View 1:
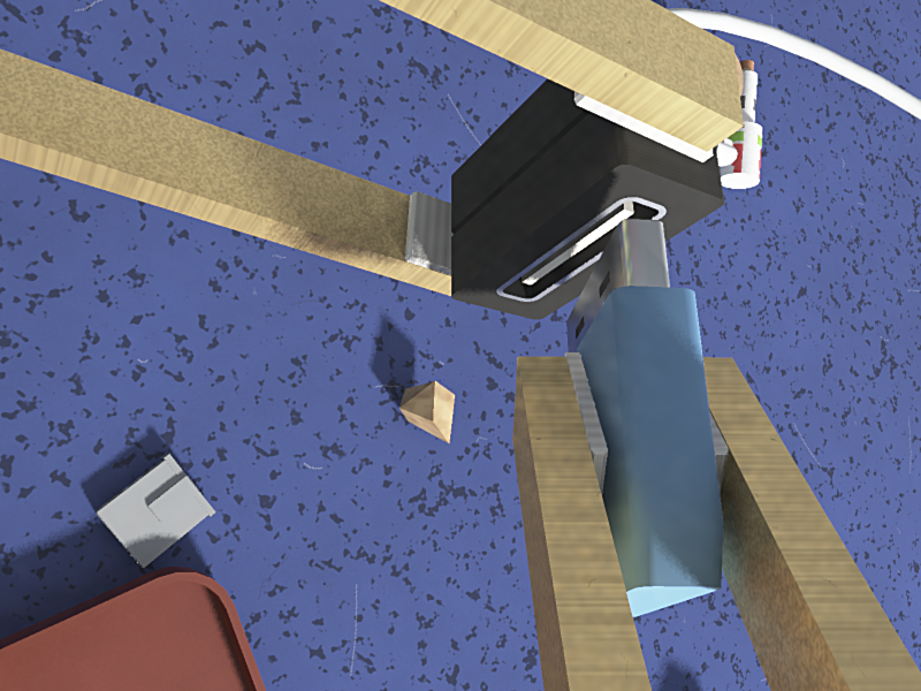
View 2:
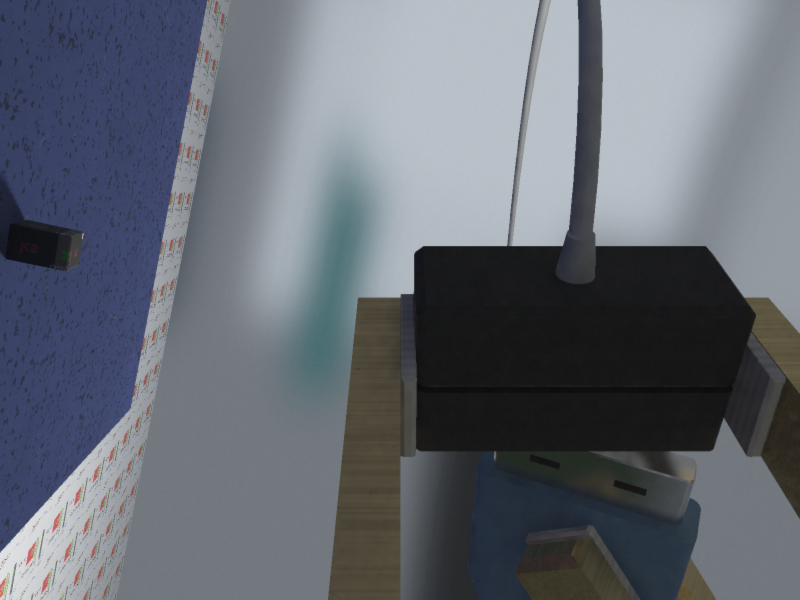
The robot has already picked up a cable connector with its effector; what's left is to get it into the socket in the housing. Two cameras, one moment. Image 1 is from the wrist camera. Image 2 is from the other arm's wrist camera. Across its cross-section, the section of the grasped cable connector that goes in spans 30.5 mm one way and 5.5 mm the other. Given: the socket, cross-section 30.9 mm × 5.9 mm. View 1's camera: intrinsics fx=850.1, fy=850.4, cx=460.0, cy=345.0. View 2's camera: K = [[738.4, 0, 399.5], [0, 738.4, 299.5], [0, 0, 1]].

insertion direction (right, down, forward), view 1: [0.00, -0.92, 0.39]
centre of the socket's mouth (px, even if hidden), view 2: (554, 409)
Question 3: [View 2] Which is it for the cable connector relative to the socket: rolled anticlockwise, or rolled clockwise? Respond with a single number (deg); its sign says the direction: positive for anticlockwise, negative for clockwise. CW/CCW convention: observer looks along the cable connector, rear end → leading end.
24
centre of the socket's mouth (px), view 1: (573, 255)
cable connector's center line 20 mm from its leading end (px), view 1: (620, 417)
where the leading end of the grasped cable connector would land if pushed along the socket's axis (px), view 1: (605, 233)
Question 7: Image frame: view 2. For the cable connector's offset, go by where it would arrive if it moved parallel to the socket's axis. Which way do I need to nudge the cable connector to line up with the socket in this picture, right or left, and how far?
Left, 7 mm
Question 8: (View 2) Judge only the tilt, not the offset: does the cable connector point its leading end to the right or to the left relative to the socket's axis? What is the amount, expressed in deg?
0°
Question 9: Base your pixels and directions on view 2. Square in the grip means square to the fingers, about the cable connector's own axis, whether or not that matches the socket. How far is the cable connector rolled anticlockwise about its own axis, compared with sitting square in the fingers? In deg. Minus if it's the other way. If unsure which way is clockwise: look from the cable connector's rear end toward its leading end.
-4
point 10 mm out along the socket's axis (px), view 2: (547, 457)
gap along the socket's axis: 0.7 cm
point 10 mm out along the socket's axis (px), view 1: (577, 317)
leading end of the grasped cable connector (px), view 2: (594, 441)
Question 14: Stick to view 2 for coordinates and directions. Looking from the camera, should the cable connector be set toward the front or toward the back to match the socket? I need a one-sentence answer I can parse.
It should be set toward the front.
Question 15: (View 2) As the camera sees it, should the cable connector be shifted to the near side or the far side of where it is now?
the near side
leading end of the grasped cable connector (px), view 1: (609, 277)
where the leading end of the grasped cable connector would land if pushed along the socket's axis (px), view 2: (600, 408)
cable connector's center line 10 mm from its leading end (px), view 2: (585, 486)
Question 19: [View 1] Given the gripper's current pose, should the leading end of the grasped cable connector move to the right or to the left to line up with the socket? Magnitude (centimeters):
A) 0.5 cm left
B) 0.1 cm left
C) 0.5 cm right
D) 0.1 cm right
A
